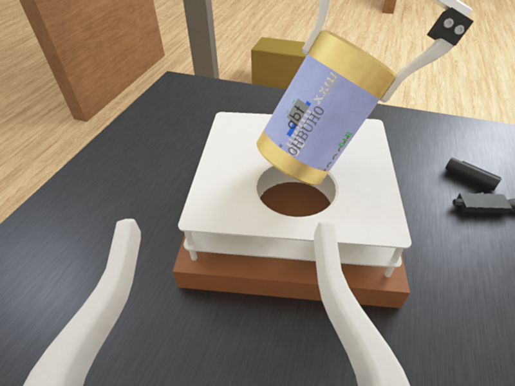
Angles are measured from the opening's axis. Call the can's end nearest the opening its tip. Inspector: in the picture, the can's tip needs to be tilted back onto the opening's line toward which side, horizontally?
Right

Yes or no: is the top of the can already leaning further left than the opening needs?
no

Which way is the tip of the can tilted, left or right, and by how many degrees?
Left, 28 degrees

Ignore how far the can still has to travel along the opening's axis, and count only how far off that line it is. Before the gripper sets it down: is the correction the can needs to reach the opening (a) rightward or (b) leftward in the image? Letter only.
a

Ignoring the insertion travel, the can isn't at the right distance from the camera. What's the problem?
It's too far from the camera.

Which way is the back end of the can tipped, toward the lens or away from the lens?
Away from the lens
